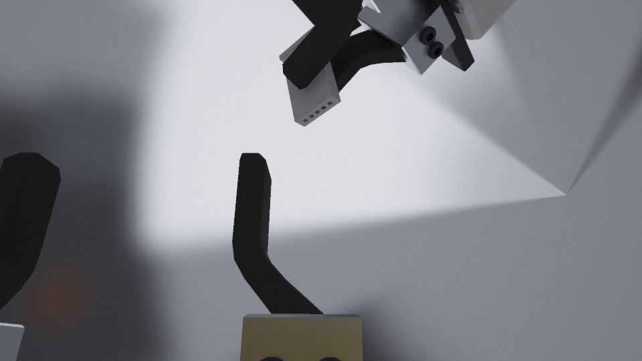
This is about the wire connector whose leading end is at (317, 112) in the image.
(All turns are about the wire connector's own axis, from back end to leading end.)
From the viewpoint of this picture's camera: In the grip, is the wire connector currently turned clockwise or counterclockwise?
counterclockwise
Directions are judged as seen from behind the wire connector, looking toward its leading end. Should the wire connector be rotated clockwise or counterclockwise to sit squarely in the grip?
counterclockwise
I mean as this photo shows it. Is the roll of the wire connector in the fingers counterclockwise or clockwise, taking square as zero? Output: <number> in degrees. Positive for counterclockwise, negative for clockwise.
7
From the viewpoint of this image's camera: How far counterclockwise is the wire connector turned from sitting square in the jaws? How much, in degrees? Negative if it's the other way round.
7
